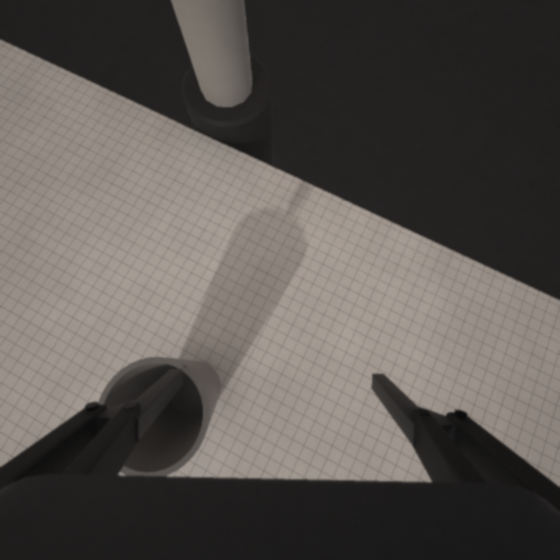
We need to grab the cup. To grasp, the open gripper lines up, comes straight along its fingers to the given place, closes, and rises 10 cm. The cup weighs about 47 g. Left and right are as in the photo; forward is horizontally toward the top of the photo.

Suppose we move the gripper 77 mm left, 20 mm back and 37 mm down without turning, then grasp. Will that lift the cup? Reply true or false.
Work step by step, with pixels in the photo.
Open fingertips: [85, 399] and [242, 403]
Their height above the table: 49 mm
Way in: clear.
The fingers overlap it by 32 mm from their tips.
Width at the pads: 63 mm
Once gripped, the pads press on it head-on.
Weight: about 47 g
Center of mass: [178, 398]
The pads can hold that.
Answer: true

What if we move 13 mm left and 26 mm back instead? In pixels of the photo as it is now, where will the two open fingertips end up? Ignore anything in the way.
[155, 426] and [350, 431]

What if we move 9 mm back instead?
[181, 394] and [372, 398]
